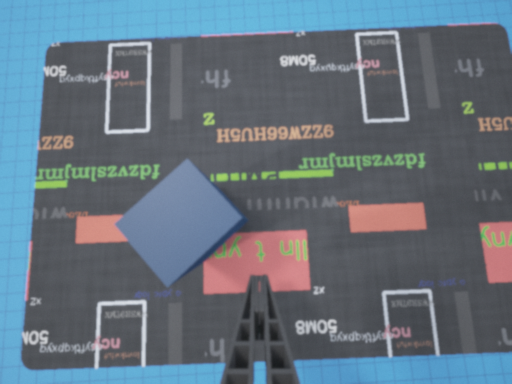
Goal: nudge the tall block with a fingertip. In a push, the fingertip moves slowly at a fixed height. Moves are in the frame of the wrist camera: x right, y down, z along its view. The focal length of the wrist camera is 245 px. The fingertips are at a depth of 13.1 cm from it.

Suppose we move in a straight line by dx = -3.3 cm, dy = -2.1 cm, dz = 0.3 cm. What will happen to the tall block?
It slides, and turns clockwise by about 25° (seen from above).

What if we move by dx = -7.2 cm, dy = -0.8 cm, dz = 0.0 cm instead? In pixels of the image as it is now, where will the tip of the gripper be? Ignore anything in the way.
[124, 272]

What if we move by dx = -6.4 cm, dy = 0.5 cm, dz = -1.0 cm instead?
[130, 305]

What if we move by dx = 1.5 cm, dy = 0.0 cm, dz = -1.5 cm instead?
[290, 300]

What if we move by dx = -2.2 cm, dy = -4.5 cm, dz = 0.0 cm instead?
[217, 205]
